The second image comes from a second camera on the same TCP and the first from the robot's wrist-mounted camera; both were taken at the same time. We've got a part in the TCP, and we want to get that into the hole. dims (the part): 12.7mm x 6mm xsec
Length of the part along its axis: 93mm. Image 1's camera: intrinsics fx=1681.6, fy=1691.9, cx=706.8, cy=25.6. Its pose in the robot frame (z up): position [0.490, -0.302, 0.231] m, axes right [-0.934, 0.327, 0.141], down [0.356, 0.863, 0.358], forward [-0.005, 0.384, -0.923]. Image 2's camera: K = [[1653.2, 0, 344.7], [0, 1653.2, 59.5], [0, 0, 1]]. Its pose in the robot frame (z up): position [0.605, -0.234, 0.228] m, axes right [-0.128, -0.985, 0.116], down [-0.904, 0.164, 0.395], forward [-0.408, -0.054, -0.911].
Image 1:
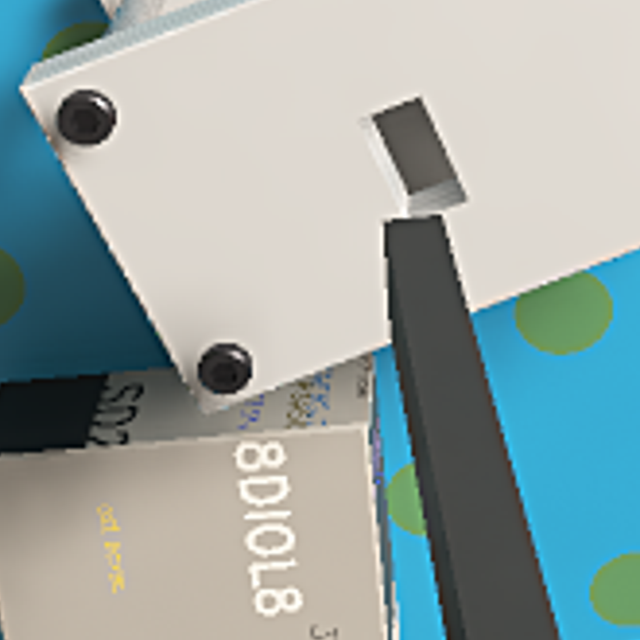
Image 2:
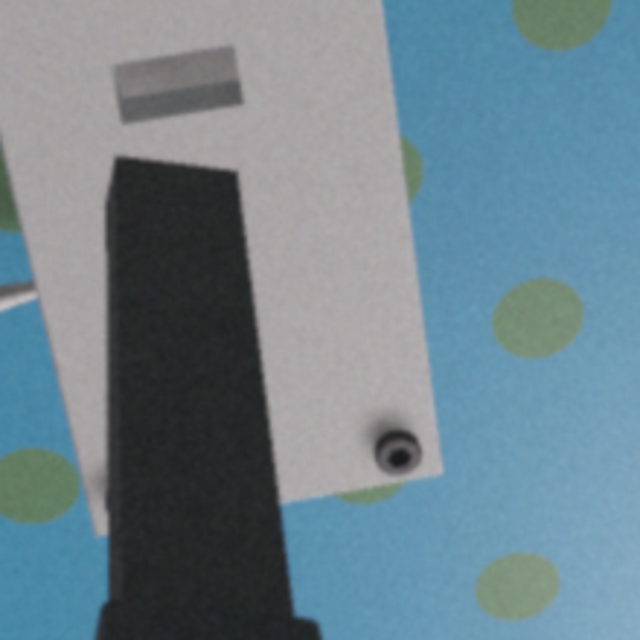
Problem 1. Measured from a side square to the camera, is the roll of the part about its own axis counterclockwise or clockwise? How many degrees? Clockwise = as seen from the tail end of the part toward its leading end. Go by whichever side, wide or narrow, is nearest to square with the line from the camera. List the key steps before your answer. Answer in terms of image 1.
Across its leading end, its midline runs from (393, 272) to (436, 268)
Square to the camera, that would run from (393, 275) to (435, 265)
So it's rolled about 9° clockwise
Answer: 9 degrees clockwise
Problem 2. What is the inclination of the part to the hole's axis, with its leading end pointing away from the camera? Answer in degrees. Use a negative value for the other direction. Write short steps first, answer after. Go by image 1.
Leading end at (414, 270)
50 mm back along its center line: (481, 564)
If it were straight, that would be at (402, 596)
The difference has a component of 27.5 px closer to the camera
At about 10.88 px/mm, that's 27.5 / 10.88 = 2.5 mm
Its tail end leans asin(2.5 / 50) = 3° that way, so its leading end points farther from the camera
Answer: 3
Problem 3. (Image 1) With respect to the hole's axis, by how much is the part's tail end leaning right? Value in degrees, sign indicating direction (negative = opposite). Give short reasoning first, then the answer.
Leading end at (414, 270)
50 mm back along its center line: (481, 564)
If it were straight, that would be at (402, 596)
The difference has a component of 78.2 px right
At about 13.33 px/mm, that's 78.2 / 13.33 = 5.9 mm
Its tail end leans asin(5.9 / 50) = 7° that way, so its leading end points left
Answer: 7
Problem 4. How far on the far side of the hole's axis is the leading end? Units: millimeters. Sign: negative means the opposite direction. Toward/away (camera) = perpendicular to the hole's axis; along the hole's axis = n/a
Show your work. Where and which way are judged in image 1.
Image 1: leading end at (414, 270), hole at (413, 161)
Image 2: leading end at (171, 182), hole at (177, 85)
Let g be the gap along the axis, d the offset away from image 1's camera, and s the offset to the right in image 1
s ≈ 0.6 mm
In image 1 it looks 11.2 mm out along the axis: 0.43 g + 0.9 d = 11.2
In image 2 it looks 9.9 mm out along the axis: 0.41 g - 0.29 d + 0.87 s = 9.9
Solving: g = 23.7 mm, d = 1.1 mm
Answer: 1.1
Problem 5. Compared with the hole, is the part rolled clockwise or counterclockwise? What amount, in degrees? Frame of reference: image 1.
20 degrees clockwise
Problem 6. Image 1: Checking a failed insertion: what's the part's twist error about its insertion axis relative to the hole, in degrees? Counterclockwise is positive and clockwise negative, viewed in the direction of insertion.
-20°
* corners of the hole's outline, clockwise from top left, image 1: (357, 120), (420, 96), (468, 200), (407, 224)
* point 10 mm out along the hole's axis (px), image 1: (412, 200)
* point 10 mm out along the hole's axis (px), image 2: (179, 122)
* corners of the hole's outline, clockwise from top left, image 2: (109, 65), (234, 44), (244, 104), (121, 125)
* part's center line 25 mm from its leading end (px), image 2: (181, 340)
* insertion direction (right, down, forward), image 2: [-0.12, -0.39, 0.91]
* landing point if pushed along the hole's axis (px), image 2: (167, 87)
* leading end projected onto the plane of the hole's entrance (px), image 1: (418, 169)
